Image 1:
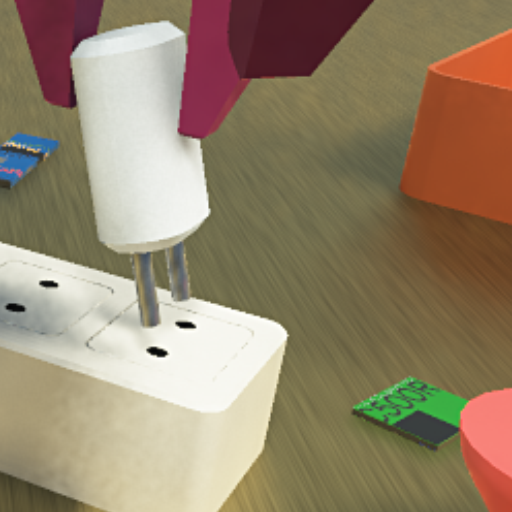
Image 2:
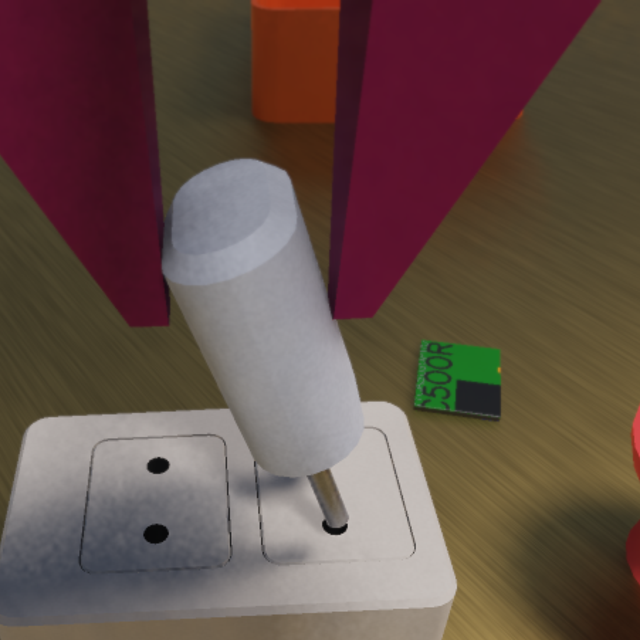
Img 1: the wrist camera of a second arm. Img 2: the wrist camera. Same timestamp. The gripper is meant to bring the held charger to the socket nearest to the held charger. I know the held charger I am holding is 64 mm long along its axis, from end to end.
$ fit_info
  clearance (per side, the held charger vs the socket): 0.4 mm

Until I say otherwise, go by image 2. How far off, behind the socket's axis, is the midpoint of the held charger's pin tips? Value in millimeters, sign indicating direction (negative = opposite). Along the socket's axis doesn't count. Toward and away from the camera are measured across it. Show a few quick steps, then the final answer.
Image 2: tip at [332, 483], socket at [328, 490]
Image 1: tip at [167, 313], socket at [171, 338]
Let g be the gap along the axis, d the offset away from image 2's camera, and s the offset to the right in image 2
s ≈ 0.6 mm
In image 2 it looks 1.4 mm out along the axis: 0.67 g + 0.74 d = 1.4
In image 1 it looks 5.4 mm out along the axis: 0.92 g + 0.36 d - 0.19 s = 5.4
Solving: g = 8.1 mm, d = -5.5 mm
Final answer: -5.5
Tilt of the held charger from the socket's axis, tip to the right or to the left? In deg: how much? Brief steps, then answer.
Tip at [332, 483]
50 mm back along its center line: [250, 281]
If it were straight, that would be at [353, 263]
The difference has a component of 99.9 px to the left
At about 6.46 px/mm, that's 99.9 / 6.46 = 15.5 mm
Its rear end leans asin(15.5 / 50) = 18° that way, so its tip points to the right
Final answer: right, 18 degrees
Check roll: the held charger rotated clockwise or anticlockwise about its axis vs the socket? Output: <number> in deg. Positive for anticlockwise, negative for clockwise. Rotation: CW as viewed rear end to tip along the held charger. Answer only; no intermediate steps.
-1
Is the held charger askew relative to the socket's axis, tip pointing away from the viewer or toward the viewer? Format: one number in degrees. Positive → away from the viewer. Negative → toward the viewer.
4
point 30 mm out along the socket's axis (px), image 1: [193, 217]
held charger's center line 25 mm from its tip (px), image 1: [151, 206]
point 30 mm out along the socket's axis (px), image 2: [338, 380]
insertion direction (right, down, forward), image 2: [0.04, 0.73, 0.69]
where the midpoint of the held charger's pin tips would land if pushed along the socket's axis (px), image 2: [329, 510]
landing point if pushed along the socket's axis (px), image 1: [161, 345]
